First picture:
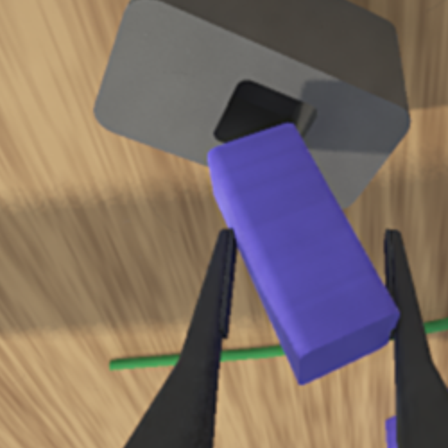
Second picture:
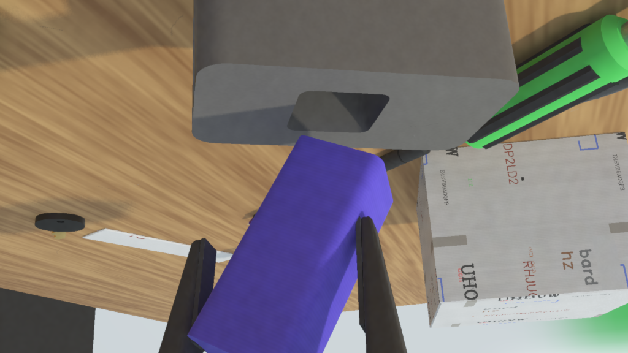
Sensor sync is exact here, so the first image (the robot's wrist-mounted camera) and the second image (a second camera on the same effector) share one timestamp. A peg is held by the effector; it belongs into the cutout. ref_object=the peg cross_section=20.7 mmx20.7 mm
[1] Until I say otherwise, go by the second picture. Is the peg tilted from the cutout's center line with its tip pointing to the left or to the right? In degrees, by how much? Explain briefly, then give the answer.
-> Tip at [346, 170]
30 mm back along its center line: [287, 285]
If it were straight, that would be at [356, 303]
The difference has a component of 67.0 px to the left
At about 4.76 px/mm, that's 67.0 / 4.76 = 14.1 mm
Its tail end leans asin(14.1 / 30) = 28° that way, so its tip points to the right
Answer: right, 28 degrees

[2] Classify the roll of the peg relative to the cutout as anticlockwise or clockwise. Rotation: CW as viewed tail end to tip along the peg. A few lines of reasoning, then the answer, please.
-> Across its tip, its midline runs from [307, 159] to [388, 182]
Matched to the cutout, that would run from [306, 148] to [386, 192]
So it's rolled about 27° anticlockwise
Answer: anticlockwise

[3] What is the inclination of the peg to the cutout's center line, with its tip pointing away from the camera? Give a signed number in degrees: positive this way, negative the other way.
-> +9

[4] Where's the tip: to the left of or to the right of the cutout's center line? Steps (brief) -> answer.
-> Tip at [346, 170], cutout at [336, 113]
Gap along the axis ≈ 14.6 mm
Pushed straight in, it lands at [342, 112]
Its miss has a component of 6.1 px to the right
Scale that way ≈ 4.26 px/mm
Offset = 6.1 / 4.26 = 1.4 mm
Answer: right
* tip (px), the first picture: [254, 162]
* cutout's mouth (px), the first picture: [265, 124]
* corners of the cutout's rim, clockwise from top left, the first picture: [241, 75], [321, 109], [285, 166], [210, 138]
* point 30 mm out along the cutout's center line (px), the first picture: [254, 210]
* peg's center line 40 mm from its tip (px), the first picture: [328, 311]
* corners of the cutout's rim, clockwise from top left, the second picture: [300, 90], [393, 94], [366, 133], [285, 130]
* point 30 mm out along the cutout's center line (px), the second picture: [345, 236]
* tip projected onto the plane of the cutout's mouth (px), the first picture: [259, 123]
